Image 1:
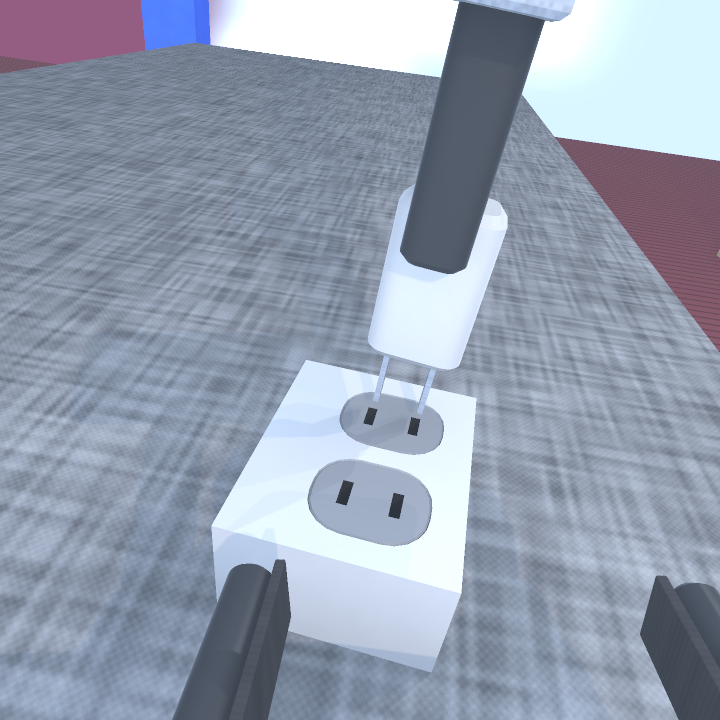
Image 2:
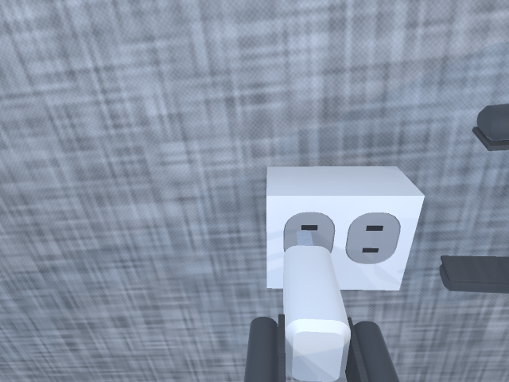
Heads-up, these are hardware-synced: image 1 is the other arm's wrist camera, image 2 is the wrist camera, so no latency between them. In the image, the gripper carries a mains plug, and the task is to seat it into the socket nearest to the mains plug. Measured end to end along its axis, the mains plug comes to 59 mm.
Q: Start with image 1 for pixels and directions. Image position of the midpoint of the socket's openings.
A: [392, 421]
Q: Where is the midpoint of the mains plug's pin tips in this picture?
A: [398, 402]
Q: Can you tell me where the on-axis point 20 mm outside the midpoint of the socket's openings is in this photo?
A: [403, 364]
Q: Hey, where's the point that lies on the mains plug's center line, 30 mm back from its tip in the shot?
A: [424, 311]
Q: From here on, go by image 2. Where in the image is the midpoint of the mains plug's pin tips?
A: [302, 243]
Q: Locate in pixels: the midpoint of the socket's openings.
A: [308, 238]
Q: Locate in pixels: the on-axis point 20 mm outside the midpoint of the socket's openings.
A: [313, 267]
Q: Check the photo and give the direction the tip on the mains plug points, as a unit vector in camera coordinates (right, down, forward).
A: [0.08, -0.41, 0.91]
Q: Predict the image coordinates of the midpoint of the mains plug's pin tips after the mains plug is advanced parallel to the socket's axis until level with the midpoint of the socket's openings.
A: [301, 237]
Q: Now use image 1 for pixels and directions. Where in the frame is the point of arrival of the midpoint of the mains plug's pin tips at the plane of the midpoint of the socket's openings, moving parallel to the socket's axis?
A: [396, 414]
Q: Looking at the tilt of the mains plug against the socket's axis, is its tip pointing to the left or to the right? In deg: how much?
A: Left, 4°
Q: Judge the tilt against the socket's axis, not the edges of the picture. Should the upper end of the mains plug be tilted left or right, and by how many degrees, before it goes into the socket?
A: Left, 4 degrees
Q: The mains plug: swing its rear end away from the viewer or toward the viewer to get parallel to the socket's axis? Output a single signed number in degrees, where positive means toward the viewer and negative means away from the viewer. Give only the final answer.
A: 1
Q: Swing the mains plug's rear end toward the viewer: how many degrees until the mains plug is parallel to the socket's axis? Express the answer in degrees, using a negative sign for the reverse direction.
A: 1
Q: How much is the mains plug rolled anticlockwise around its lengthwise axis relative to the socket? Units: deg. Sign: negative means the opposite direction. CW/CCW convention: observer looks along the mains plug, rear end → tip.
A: 0
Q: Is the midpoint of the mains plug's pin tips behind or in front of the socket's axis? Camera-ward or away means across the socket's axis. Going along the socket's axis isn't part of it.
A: Behind
